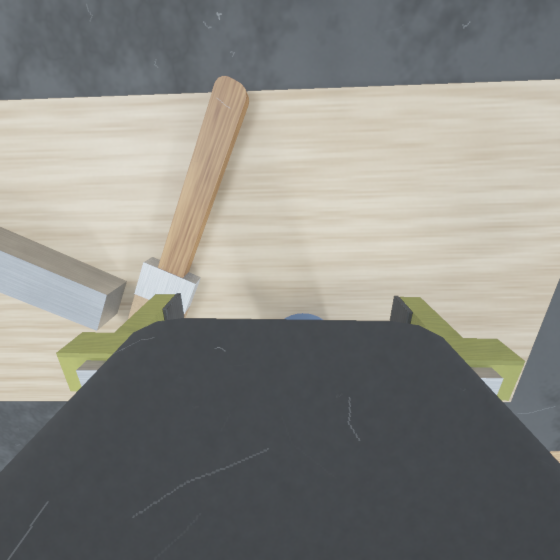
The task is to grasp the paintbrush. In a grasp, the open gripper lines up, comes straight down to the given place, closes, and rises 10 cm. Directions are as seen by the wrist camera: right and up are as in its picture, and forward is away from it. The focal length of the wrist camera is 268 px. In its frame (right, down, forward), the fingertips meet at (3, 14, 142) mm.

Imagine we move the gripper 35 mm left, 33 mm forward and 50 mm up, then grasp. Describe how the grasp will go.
It's held firmly, and lifts cleanly.

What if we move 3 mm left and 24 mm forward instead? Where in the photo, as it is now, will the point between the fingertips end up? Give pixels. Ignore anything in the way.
(279, 302)

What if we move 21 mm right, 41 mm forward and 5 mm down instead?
(315, 307)

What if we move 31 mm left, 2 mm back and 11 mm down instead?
(227, 328)

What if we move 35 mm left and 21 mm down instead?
(219, 345)

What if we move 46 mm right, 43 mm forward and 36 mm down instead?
(350, 351)

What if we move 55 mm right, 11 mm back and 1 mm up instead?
(400, 306)

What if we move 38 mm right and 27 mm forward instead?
(345, 302)
